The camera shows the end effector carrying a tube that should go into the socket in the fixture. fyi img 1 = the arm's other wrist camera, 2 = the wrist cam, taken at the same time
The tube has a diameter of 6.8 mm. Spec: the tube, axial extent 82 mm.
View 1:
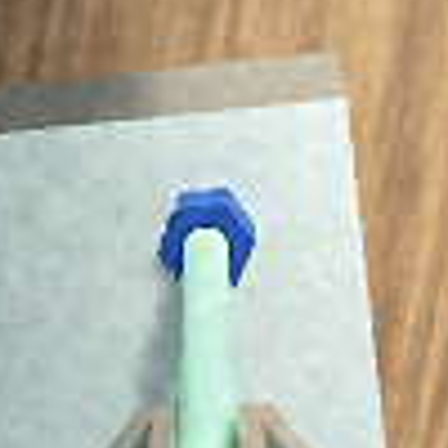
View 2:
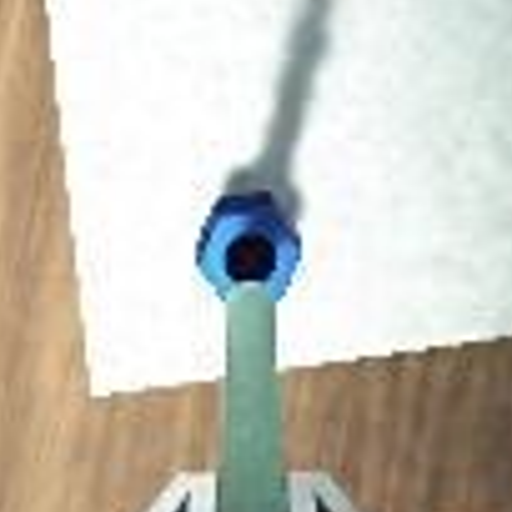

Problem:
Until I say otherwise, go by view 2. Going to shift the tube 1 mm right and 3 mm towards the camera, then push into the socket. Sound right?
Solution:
No. Swing the tube's tail end 3.1° right, pivoting on its tip. Then make that move, and guide it straight in.
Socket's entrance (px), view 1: (206, 249)
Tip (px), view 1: (205, 249)
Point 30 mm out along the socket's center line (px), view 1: (194, 325)
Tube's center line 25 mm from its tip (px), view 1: (206, 316)
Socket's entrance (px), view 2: (249, 259)
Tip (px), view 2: (250, 305)
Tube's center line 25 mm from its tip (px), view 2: (251, 380)
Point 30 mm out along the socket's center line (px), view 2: (264, 342)
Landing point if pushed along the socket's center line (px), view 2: (246, 281)
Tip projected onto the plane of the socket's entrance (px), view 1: (208, 229)
